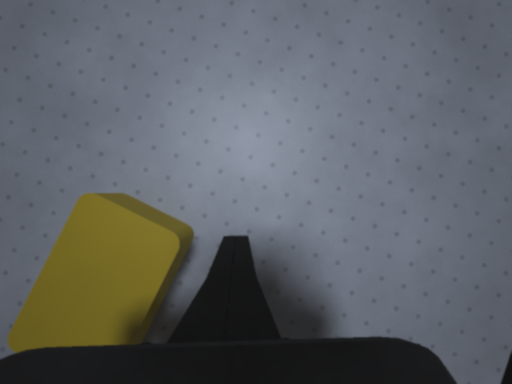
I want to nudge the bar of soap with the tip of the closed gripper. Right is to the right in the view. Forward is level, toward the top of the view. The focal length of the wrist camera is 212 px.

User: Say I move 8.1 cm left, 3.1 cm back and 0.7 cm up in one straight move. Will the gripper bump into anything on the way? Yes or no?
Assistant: Yes

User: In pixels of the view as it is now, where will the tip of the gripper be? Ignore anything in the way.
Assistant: [78, 304]
